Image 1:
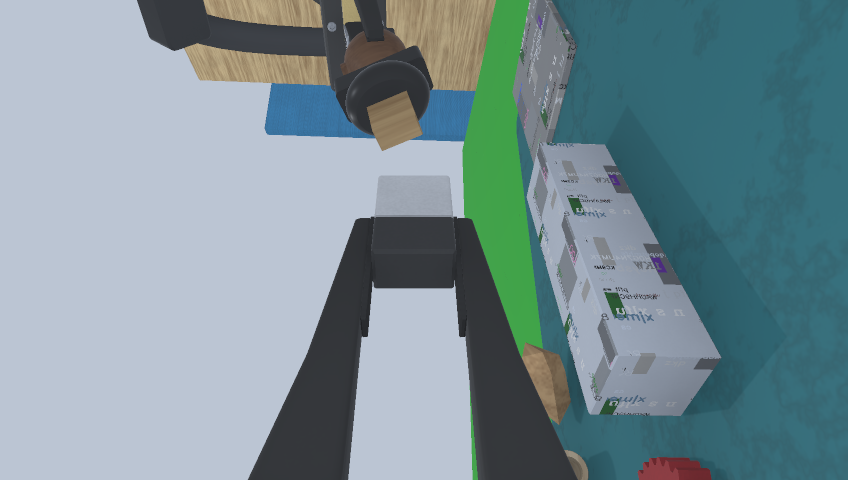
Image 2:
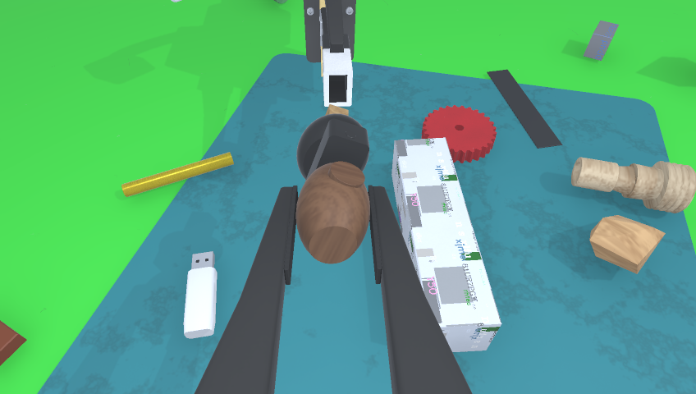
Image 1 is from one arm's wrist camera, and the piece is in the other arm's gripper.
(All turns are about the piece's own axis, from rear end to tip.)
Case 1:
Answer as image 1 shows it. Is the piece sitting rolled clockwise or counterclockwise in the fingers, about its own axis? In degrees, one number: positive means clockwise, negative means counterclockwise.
-20

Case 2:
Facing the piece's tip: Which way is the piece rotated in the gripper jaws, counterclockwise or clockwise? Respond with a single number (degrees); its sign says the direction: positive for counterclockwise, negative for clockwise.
20

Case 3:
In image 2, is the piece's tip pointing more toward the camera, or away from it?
Away

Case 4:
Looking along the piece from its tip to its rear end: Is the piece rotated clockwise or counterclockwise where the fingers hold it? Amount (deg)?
20° counterclockwise
